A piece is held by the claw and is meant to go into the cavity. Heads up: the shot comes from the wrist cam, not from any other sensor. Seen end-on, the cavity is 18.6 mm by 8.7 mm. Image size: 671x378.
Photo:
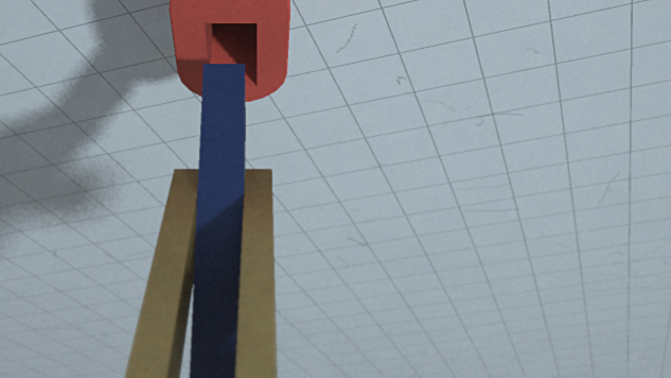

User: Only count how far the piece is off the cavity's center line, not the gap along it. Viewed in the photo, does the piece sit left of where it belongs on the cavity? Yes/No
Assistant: Yes
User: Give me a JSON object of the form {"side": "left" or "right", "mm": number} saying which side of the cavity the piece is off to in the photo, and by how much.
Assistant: {"side": "left", "mm": 1.0}
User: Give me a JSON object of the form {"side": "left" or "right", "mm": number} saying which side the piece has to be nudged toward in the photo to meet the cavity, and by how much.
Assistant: {"side": "right", "mm": 1.0}
